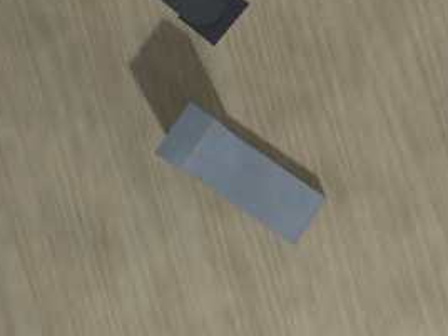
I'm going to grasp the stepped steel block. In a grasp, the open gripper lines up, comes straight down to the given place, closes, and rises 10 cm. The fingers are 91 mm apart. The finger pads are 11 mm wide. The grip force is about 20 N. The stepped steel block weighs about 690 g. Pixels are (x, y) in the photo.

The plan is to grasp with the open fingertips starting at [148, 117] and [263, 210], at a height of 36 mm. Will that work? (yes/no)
yes
